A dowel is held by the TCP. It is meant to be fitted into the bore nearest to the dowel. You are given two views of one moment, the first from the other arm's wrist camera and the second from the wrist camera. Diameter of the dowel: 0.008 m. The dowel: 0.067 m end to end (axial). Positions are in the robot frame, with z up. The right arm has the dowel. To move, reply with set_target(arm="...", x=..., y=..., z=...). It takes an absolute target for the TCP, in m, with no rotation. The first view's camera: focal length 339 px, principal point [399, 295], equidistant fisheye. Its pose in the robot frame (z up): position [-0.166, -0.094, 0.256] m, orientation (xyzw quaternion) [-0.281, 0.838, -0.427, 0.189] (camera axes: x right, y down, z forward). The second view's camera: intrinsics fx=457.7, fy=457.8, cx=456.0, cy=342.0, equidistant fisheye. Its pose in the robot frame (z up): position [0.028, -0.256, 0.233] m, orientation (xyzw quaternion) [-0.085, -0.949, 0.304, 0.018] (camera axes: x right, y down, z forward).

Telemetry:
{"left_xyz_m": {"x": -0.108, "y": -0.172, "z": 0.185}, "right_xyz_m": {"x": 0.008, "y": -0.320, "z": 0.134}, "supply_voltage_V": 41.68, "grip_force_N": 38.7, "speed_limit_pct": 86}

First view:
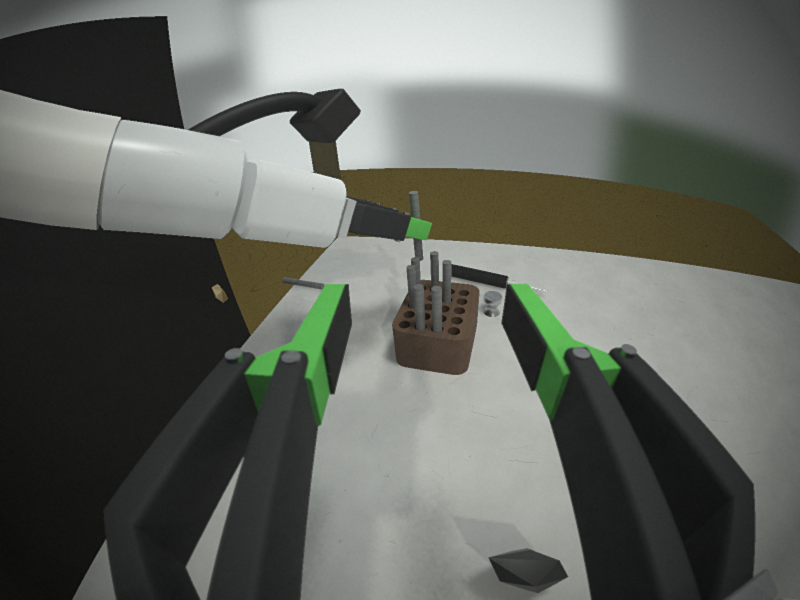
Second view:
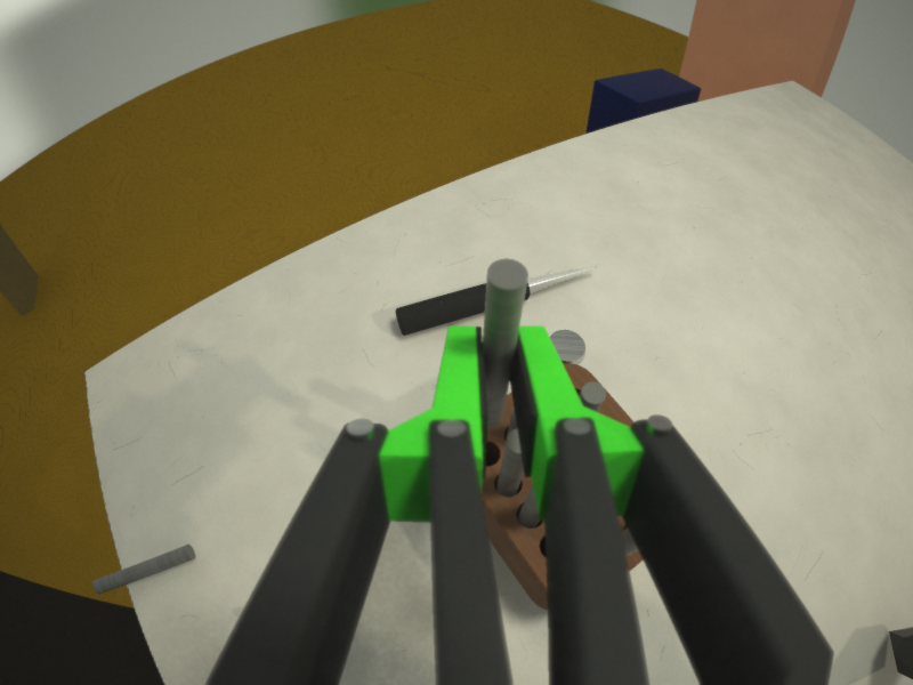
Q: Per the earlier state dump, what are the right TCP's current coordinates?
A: {"x": 0.008, "y": -0.320, "z": 0.134}
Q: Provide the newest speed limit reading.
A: 86%
